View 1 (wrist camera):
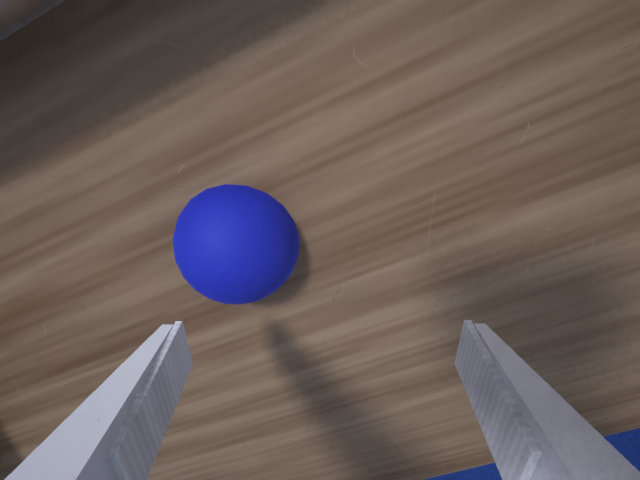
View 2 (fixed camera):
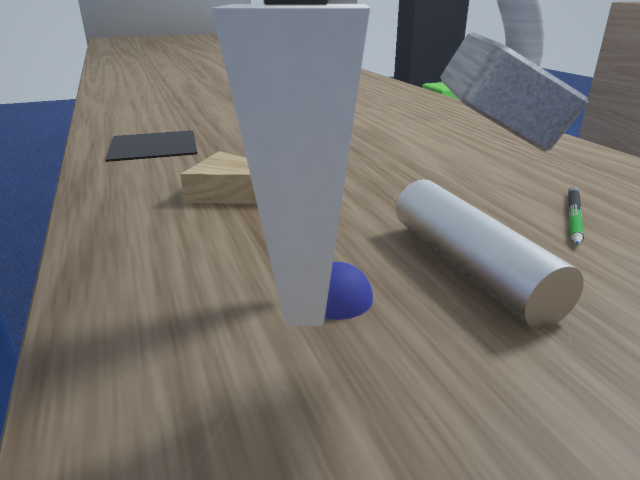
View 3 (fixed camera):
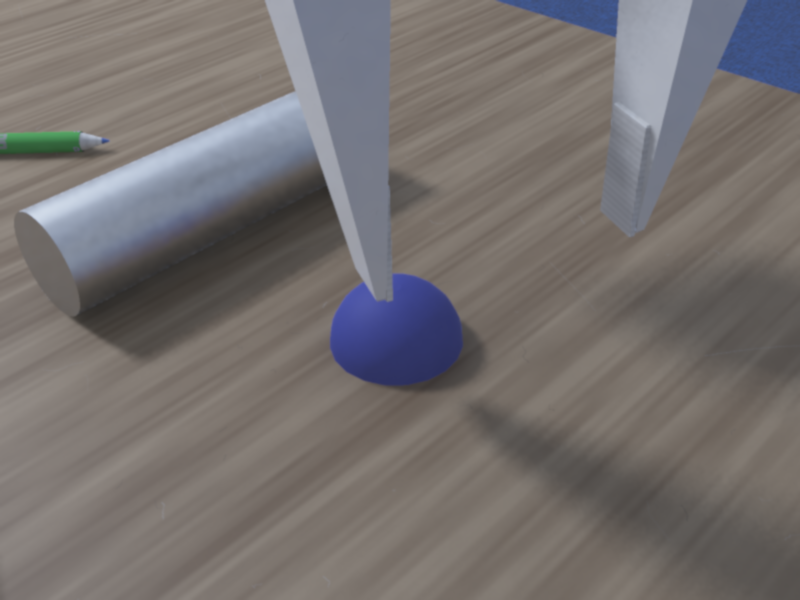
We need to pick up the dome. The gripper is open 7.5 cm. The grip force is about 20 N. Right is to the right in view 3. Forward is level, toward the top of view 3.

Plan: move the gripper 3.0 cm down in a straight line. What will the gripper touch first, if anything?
The dome
